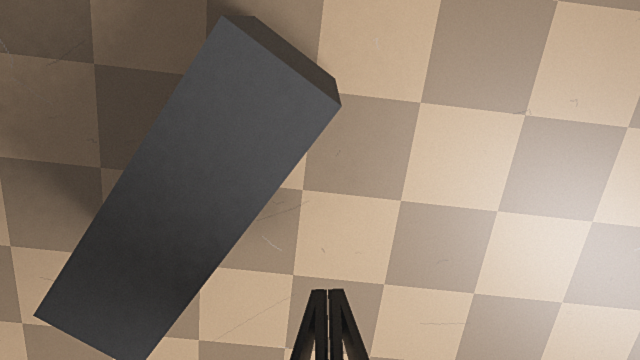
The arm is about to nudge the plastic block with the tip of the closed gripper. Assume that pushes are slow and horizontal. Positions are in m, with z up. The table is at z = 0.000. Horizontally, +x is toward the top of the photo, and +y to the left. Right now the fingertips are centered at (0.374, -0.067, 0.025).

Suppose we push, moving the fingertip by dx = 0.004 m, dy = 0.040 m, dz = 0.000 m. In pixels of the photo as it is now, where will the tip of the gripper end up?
(147, 287)

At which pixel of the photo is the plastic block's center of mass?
(198, 185)

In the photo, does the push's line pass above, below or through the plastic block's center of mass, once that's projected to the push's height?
Below it

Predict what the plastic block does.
It slides, and turns clockwise by about 20° (seen from above).
